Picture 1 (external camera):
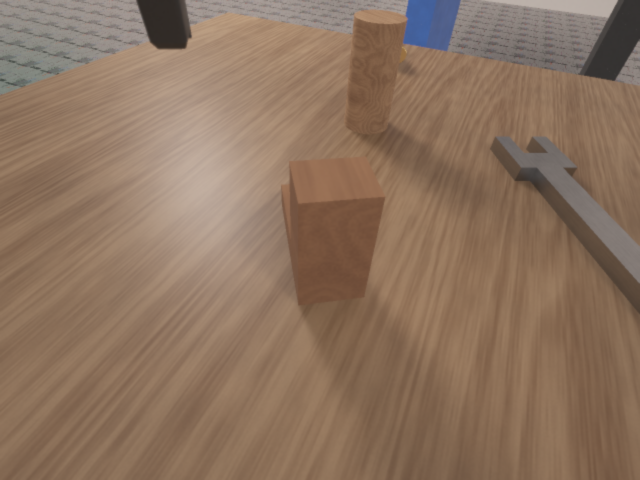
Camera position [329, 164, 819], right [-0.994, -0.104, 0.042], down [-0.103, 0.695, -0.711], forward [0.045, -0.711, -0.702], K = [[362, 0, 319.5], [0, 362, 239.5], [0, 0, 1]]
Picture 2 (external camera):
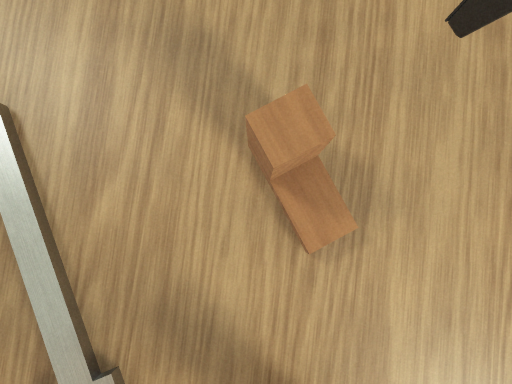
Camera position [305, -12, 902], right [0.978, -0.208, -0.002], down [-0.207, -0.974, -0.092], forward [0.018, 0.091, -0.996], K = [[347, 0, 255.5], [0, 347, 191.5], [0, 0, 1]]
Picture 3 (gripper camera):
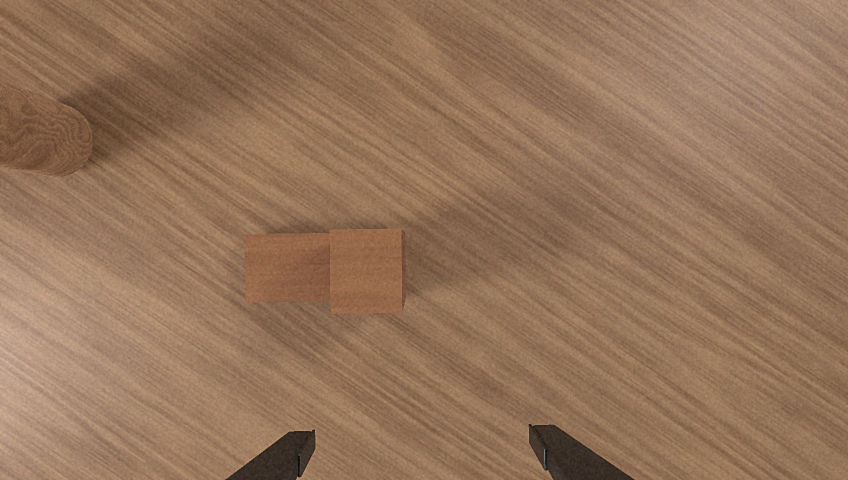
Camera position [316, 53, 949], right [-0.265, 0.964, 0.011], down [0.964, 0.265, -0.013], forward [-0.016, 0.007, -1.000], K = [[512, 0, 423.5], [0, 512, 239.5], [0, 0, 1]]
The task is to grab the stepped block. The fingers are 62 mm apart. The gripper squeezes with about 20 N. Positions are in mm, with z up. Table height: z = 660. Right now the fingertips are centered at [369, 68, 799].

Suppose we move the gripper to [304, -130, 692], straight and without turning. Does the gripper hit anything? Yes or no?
Yes
